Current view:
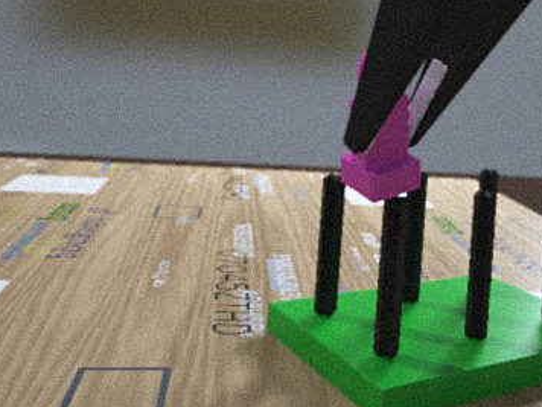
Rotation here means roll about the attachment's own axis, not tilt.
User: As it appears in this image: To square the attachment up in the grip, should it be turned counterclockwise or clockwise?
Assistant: counterclockwise

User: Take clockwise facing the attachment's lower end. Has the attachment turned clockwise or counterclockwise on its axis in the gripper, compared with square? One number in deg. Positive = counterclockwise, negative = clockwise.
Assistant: 18
